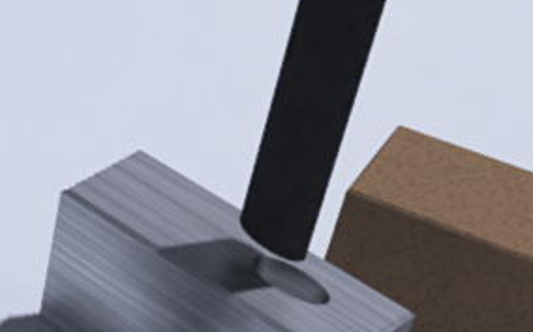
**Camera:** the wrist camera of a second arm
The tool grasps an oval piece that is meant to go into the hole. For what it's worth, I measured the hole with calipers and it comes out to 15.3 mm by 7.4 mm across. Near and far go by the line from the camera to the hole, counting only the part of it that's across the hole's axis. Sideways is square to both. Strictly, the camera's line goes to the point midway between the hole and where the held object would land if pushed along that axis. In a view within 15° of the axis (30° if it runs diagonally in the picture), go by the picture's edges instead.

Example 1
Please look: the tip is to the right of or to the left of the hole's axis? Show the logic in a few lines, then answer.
Tip at (272, 237), hole at (290, 280)
Gap along the axis ≈ 5.0 mm
Pushed straight in, it lands at (265, 259)
Its miss has a component of 29.4 px to the left
Scale that way ≈ 6.07 px/mm
Offset = 29.4 / 6.07 = 4.8 mm
Final answer: left

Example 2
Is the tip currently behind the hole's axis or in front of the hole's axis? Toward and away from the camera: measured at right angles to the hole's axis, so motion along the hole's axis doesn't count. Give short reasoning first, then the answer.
Tip at (272, 237), hole at (290, 280)
Gap along the axis ≈ 5.0 mm
Pushed straight in, it lands at (265, 259)
Its miss has a component of 13.5 px away from the viewer
Scale that way ≈ 3.53 px/mm
Offset = 13.5 / 3.53 = 3.8 mm
Final answer: behind

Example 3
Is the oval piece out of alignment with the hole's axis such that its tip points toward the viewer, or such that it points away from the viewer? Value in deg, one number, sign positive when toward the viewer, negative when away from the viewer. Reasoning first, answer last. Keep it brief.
Tip at (272, 237)
30 mm back along its center line: (314, 93)
If it were straight, that would be at (314, 93)
The difference has a component of 0.0 px toward the viewer
At about 3.34 px/mm, that's 0.0 / 3.34 = 0.0 mm
Its back end leans asin(0.0 / 30) = 0° that way
Final answer: 0

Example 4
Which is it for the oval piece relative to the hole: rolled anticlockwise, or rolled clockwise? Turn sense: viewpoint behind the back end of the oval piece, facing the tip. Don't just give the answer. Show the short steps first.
Across its tip, its midline runs from (243, 215) to (302, 260)
Matched to the hole, that would run from (239, 217) to (306, 258)
So it's rolled about 8° clockwise
Final answer: clockwise
